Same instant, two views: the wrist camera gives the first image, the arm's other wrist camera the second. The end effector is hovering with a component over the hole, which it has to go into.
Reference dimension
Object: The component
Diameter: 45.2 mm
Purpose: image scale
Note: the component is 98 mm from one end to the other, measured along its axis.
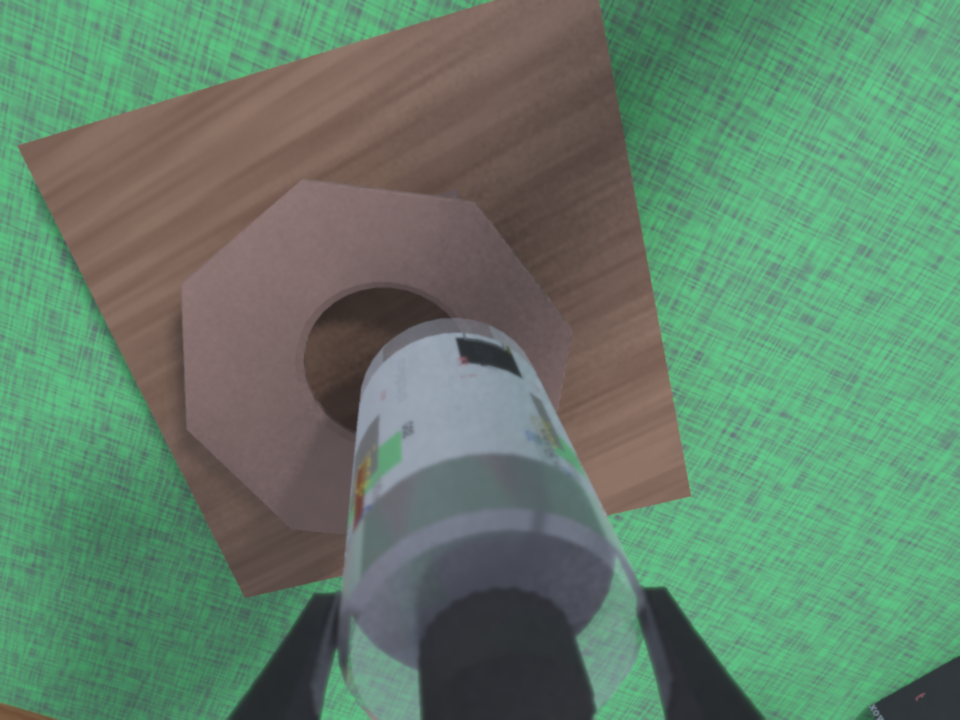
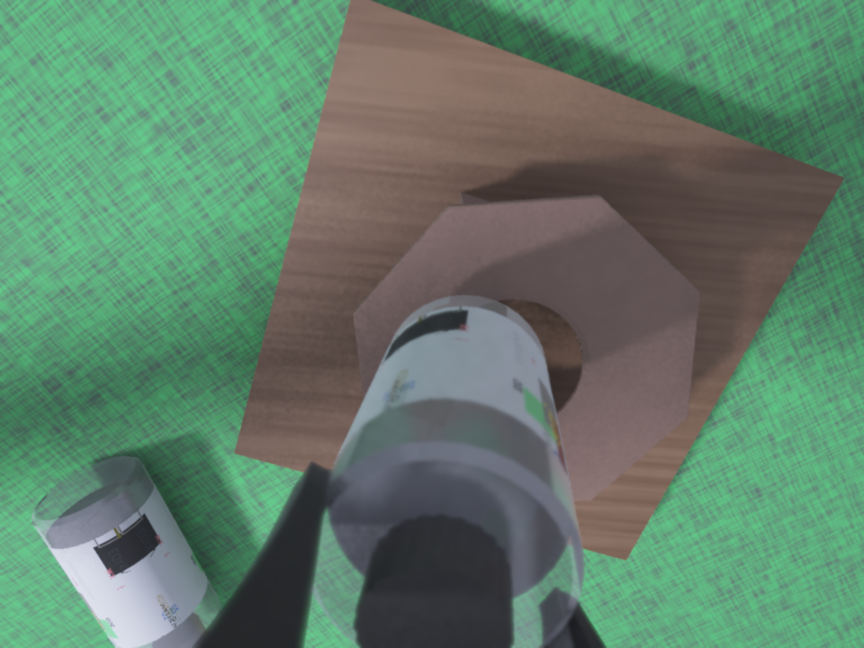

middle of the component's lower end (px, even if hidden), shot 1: (450, 400)
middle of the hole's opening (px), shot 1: (386, 370)
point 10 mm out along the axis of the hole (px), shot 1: (382, 384)
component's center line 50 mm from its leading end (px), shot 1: (470, 510)
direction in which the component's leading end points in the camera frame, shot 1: [-0.12, -0.38, 0.92]
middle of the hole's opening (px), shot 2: (510, 370)
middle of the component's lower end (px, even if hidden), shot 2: (465, 369)
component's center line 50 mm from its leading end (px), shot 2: (454, 459)
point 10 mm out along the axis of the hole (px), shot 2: (514, 384)
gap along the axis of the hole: 20.3 mm
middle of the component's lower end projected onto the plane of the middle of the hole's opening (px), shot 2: (462, 341)
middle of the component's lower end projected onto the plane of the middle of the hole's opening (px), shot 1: (452, 369)

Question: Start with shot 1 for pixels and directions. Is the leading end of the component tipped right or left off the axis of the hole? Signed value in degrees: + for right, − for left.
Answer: -6

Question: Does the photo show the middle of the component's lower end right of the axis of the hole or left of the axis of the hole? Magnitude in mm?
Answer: right, 18.1 mm

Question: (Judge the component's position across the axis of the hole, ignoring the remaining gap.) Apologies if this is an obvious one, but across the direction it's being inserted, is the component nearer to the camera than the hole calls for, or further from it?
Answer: nearer

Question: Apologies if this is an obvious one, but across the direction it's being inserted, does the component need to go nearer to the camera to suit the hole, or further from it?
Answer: further

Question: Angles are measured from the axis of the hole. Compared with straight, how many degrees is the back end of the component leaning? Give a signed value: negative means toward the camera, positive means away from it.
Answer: -2°
